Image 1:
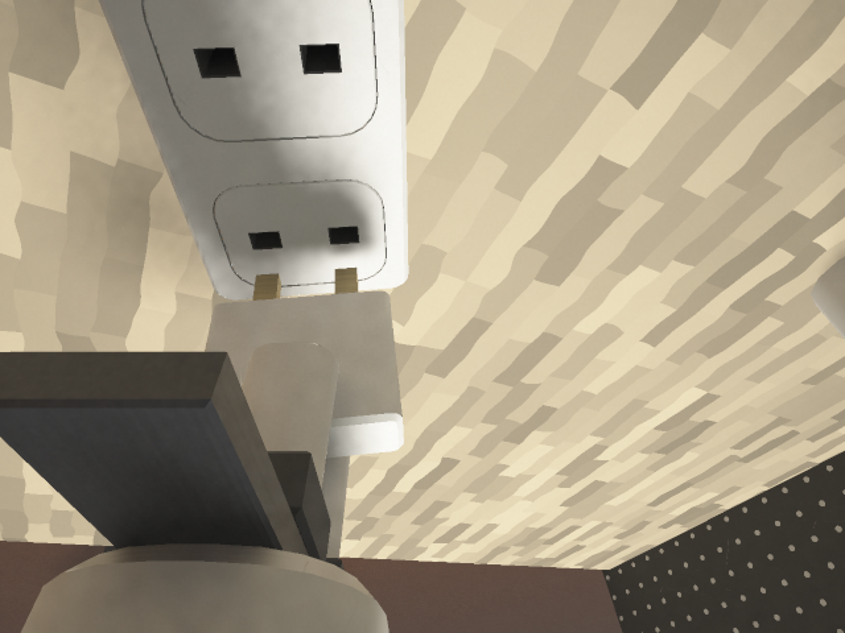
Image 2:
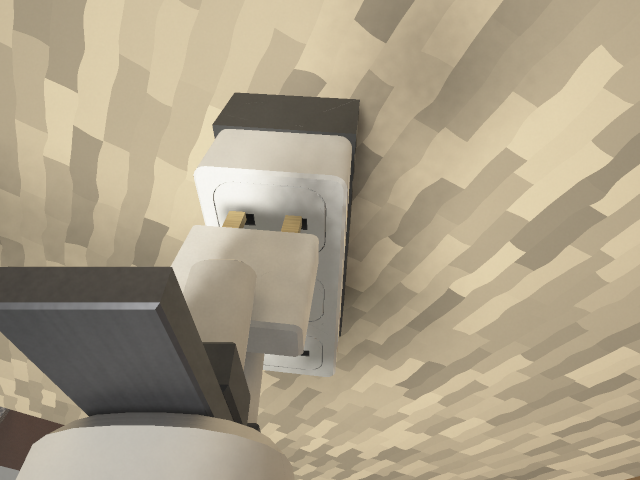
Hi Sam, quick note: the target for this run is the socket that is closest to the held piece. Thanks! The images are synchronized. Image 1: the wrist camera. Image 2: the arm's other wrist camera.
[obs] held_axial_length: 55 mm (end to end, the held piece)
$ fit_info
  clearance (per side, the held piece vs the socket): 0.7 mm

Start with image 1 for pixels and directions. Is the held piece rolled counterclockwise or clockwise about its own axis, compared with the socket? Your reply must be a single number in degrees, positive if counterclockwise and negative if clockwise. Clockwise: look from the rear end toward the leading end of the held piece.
0
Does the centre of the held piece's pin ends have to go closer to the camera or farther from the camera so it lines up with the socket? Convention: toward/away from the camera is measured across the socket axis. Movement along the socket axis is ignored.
closer
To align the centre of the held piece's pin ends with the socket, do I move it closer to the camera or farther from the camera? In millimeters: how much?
8 mm closer
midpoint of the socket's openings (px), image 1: (305, 238)
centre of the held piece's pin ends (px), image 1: (307, 275)
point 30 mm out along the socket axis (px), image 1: (301, 314)
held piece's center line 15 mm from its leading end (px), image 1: (306, 312)
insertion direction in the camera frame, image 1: [-0.12, -0.73, 0.67]
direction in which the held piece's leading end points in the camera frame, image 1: [-0.12, -0.73, 0.67]
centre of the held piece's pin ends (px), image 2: (266, 216)
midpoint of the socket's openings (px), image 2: (270, 221)
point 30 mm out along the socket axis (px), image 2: (253, 274)
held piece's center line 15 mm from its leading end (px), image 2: (256, 242)
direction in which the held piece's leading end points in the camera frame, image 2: [0.12, -0.67, 0.73]
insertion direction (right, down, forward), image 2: [0.12, -0.67, 0.73]
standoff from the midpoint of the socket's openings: 7 mm
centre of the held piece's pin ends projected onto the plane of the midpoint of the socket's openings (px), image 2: (269, 206)
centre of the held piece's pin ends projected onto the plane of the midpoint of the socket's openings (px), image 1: (308, 259)
